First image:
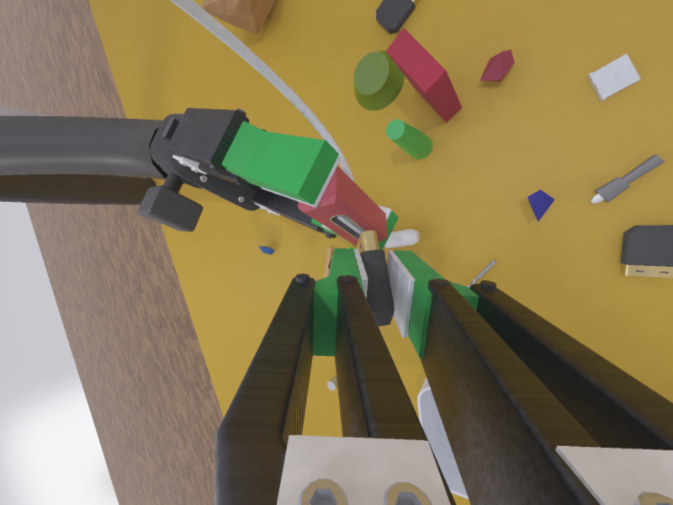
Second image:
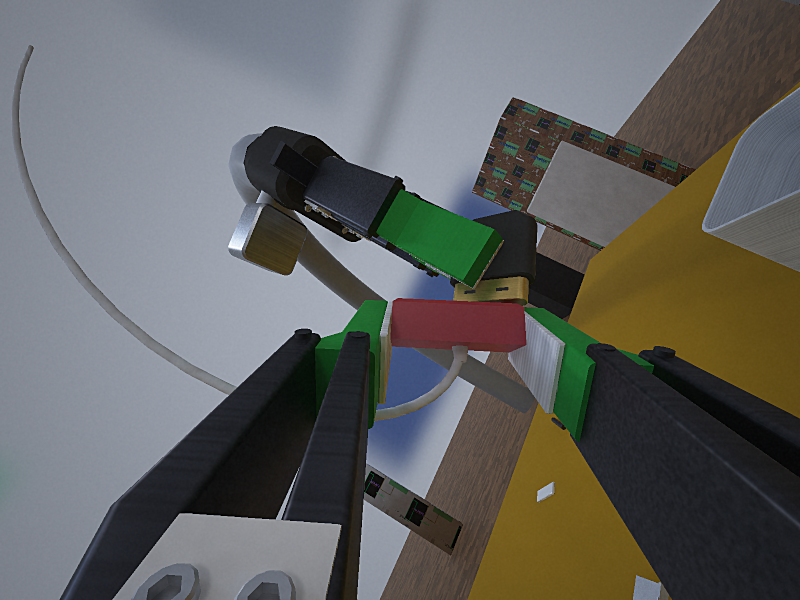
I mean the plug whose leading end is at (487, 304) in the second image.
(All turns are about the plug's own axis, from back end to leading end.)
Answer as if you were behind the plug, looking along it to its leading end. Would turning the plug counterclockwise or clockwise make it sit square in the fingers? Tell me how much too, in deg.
0°
